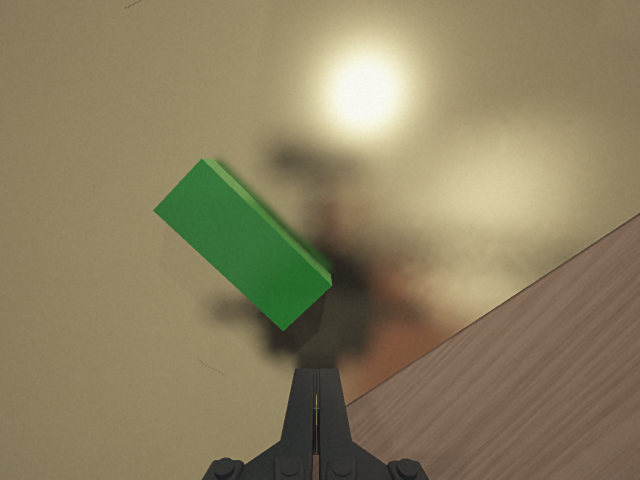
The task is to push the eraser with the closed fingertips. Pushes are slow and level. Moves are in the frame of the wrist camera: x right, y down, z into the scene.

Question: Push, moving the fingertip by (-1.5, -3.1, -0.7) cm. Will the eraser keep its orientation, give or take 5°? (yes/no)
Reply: yes
